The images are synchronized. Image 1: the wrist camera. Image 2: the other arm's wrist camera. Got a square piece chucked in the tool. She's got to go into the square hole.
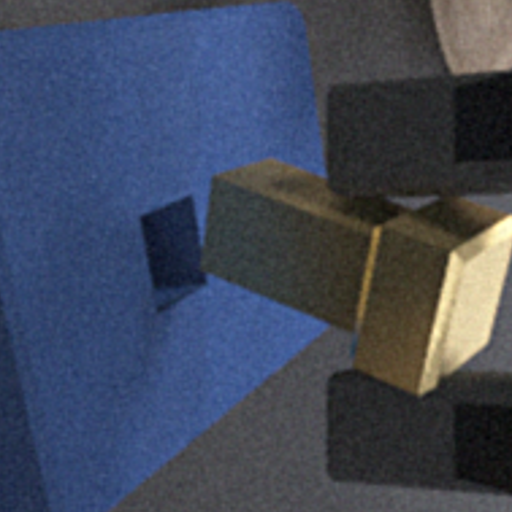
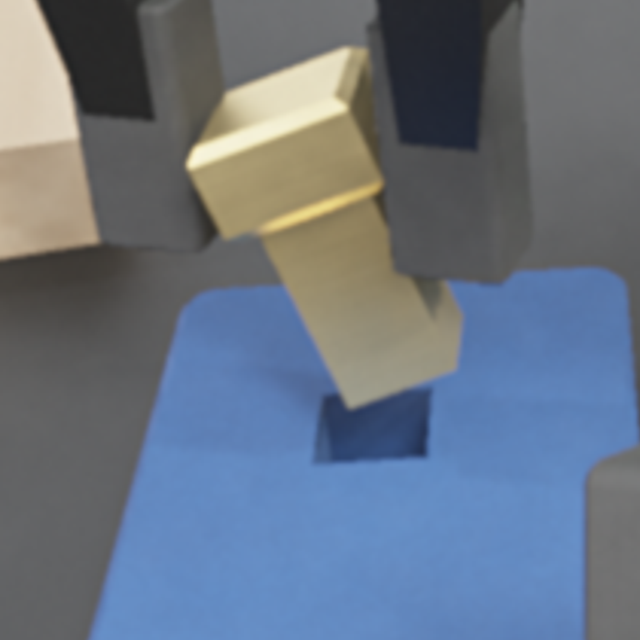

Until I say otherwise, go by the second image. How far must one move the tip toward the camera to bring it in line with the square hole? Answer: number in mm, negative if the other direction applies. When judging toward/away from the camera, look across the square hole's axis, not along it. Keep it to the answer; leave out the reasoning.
-1.2
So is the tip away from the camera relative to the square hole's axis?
no
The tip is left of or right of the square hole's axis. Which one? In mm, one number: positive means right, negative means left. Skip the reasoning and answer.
3.7
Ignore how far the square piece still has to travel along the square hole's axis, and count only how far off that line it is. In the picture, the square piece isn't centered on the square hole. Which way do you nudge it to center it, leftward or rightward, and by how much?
Leftward, 3.7 mm
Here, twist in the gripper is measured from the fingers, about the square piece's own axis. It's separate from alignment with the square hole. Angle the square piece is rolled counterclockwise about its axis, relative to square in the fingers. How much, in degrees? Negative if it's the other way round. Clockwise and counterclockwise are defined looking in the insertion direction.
17
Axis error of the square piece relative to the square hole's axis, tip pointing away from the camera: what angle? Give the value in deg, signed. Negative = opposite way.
-10
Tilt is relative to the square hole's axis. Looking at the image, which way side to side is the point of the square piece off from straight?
Right
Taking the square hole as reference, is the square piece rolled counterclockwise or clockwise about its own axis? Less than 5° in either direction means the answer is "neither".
neither
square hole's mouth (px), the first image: (175, 252)
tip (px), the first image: (235, 212)
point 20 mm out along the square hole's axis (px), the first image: (350, 248)
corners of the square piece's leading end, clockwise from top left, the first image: (211, 175), (270, 157), (257, 245), (199, 270)
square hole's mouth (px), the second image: (373, 425)
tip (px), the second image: (407, 360)
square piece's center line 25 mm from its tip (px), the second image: (287, 121)
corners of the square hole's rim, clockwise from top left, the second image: (322, 394), (432, 387), (427, 458), (311, 465)
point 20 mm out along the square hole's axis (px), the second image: (350, 242)
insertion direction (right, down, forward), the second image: [0.01, 0.87, 0.49]
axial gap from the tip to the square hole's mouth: 7.5 mm
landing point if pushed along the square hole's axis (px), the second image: (415, 427)
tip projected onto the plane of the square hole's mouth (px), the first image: (172, 215)
